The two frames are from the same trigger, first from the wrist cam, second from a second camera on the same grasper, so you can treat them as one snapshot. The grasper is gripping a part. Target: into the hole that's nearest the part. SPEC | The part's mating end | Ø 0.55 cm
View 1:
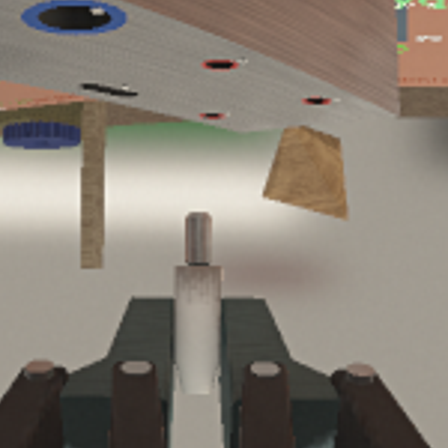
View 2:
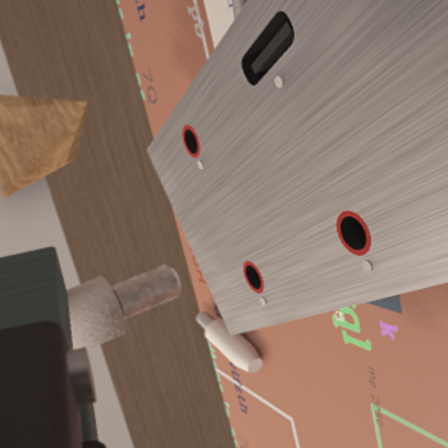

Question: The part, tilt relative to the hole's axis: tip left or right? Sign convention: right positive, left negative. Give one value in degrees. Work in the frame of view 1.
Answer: 0
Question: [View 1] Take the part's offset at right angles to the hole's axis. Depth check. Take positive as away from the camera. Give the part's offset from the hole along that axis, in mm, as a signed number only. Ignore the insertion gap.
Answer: +1.7
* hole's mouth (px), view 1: (219, 64)
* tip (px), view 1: (199, 212)
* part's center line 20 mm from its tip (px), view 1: (197, 309)
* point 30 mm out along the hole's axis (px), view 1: (218, 206)
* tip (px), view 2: (175, 279)
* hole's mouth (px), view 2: (353, 233)
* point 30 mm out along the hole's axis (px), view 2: (190, 301)
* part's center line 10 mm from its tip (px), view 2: (117, 302)
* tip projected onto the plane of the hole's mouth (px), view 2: (346, 208)
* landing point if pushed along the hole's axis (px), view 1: (200, 66)
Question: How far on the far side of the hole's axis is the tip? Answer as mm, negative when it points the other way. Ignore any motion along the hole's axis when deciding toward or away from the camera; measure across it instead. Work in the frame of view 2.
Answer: -1.1
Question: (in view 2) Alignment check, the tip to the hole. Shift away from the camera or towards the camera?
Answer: away
